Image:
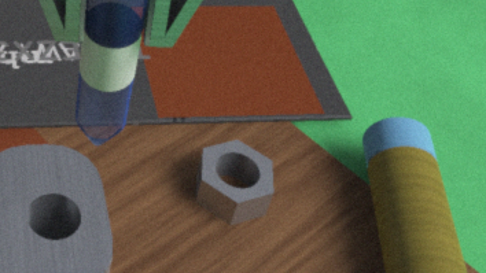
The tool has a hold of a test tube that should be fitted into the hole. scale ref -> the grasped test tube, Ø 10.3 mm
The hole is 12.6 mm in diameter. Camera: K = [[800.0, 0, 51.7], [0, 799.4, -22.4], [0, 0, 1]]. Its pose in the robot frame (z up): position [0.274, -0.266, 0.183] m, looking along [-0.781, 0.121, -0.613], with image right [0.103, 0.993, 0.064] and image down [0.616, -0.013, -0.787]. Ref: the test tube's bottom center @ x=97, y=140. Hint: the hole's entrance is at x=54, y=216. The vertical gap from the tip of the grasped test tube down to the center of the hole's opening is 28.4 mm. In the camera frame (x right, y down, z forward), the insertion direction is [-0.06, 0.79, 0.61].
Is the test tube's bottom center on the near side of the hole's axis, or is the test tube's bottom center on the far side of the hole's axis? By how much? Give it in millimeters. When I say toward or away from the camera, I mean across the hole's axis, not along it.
0 mm
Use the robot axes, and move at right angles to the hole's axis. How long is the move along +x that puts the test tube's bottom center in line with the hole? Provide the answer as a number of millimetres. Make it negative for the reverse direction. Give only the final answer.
-2
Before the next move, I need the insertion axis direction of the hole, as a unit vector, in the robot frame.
[0.00, 0.00, -1.00]
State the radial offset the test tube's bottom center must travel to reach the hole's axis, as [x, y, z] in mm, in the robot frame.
[-2.0, -7.1, 0.0]
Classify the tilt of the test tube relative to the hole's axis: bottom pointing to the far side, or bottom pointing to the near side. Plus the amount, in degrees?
far side, 10.1°
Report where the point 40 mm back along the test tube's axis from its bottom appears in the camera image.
x=113, y=19
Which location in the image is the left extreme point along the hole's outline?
x=27, y=212
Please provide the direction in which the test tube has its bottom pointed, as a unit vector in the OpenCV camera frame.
[-0.03, 0.67, 0.74]
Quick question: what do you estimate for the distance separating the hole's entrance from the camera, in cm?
19.3 cm
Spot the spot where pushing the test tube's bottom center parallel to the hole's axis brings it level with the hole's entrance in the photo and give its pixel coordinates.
x=85, y=221
